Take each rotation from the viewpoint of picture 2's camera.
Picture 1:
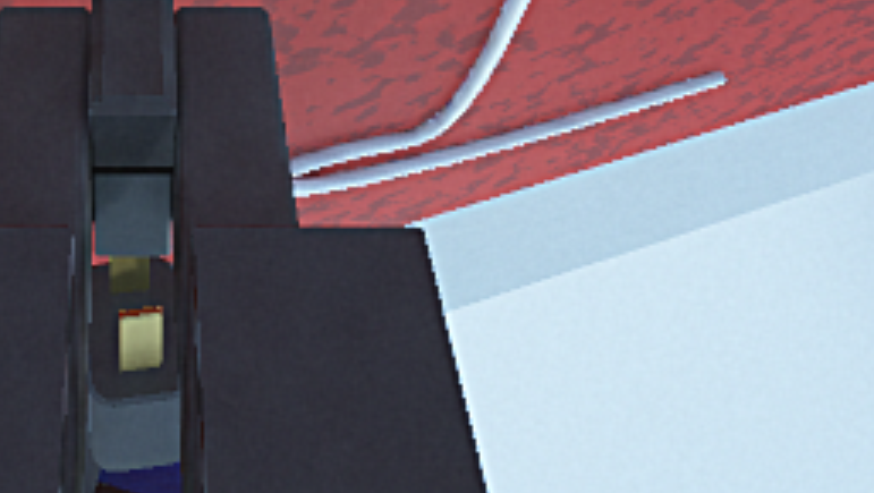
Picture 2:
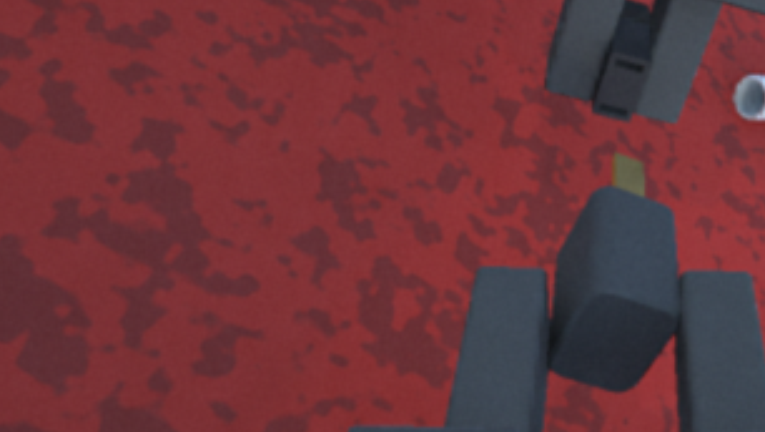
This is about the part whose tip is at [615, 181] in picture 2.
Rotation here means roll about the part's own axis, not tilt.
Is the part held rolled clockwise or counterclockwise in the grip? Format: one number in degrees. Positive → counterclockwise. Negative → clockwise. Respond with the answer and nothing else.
-23.7
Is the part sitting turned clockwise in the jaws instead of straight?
Yes
